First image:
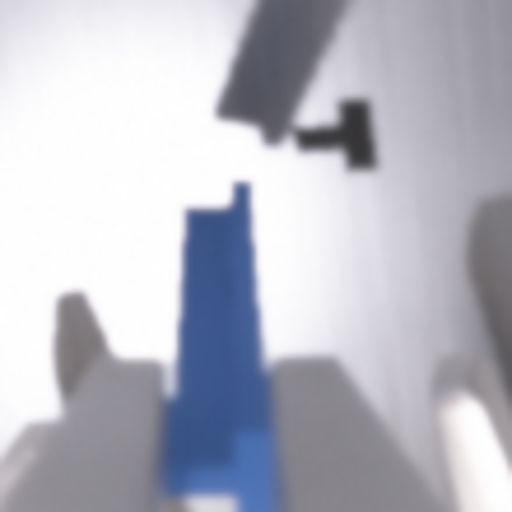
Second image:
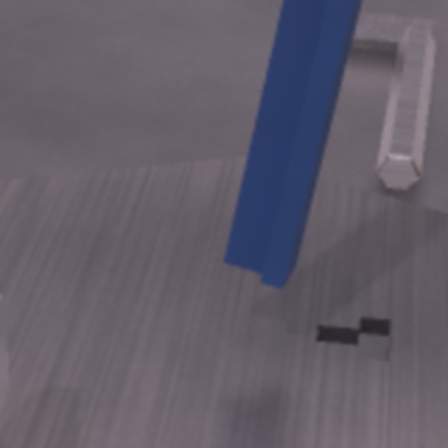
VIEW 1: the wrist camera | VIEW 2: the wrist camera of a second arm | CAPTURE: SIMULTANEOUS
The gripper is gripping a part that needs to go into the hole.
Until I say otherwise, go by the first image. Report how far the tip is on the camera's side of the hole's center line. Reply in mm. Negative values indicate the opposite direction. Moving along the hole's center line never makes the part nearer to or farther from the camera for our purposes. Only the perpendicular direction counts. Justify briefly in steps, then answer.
The first image: tip at [217, 213], hole at [333, 137]
The second image: tip at [257, 268], hole at [353, 336]
Let g be the gap along the axis, d the offset away from the first image's camera, and s the offset to the right in the first image
s ≈ -9.8 mm
In the first image it looks 8.8 mm out along the axis: 0.45 g + 0.89 d + 0.05 s = 8.8
In the second image it looks 6.1 mm out along the axis: 0.82 g - 0.54 d - 0.17 s = 6.1
Solving: g = 9.2 mm, d = 5.8 mm
=> -5.8
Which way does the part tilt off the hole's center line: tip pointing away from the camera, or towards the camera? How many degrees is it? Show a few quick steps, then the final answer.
If it were straight, the part would be seen about 30° from end-on
It's seen about 17° from end-on
Its rear end leans 30 - 17 = 13° towards the camera, so its tip points away from the camera
=> away, 13°
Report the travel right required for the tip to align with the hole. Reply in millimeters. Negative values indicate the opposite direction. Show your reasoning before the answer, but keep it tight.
Tip at [217, 213], hole at [333, 137]
Gap along the axis ≈ 9.3 mm
Pushed straight in, it lands at [228, 168]
Its miss has a component of 97.6 px left
Scale that way ≈ 9.95 px/mm
Offset = 97.6 / 9.95 = 9.8 mm
=> 9.8
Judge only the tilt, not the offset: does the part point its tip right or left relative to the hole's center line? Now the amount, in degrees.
left, 5°
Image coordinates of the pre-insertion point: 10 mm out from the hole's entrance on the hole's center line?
[327, 185]
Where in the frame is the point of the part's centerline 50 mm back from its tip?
[218, 423]
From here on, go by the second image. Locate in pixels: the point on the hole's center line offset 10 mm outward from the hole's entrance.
[361, 261]
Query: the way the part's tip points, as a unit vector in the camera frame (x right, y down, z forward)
[-0.21, 0.90, 0.38]
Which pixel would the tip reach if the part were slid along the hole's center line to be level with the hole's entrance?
[253, 339]
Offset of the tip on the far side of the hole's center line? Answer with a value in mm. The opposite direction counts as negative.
-2.1
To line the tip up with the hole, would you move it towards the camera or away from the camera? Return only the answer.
away
